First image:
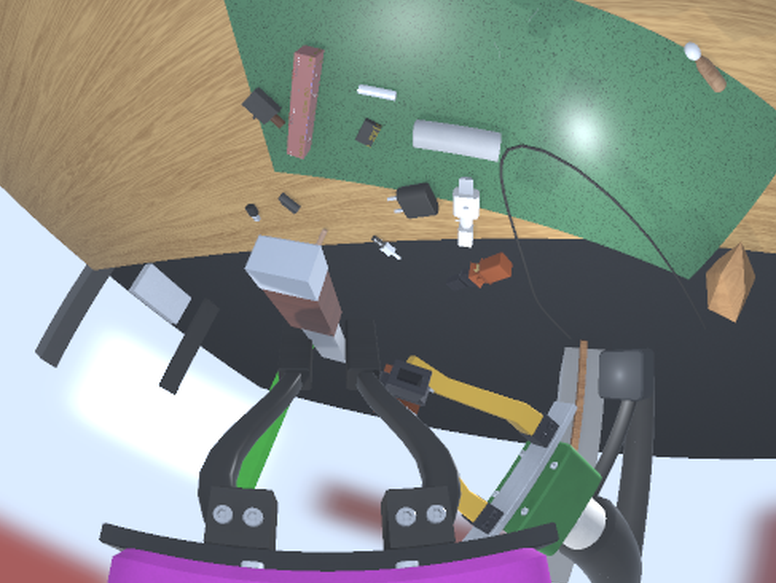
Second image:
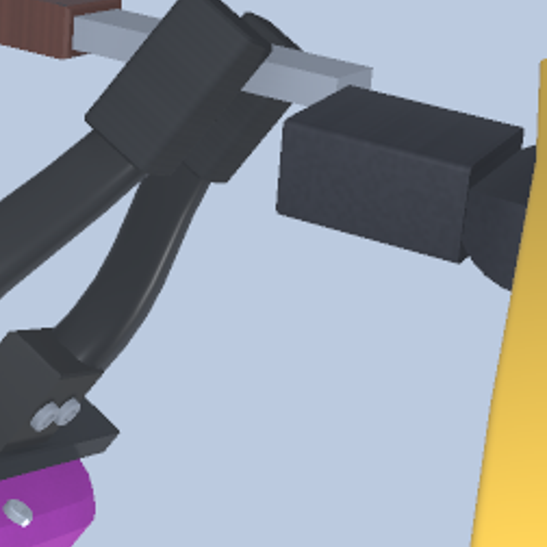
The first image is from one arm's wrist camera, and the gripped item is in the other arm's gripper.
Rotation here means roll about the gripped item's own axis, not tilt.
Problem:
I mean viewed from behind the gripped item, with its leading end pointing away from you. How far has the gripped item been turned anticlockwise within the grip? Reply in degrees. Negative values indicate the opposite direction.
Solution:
-17
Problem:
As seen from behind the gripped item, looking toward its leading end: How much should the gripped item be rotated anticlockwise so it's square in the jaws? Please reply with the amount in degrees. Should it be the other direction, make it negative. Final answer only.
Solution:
+17
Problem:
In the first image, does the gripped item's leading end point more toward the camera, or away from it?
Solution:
toward
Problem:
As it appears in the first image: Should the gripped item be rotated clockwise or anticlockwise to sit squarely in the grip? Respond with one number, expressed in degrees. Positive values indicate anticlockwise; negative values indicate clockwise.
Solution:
-17
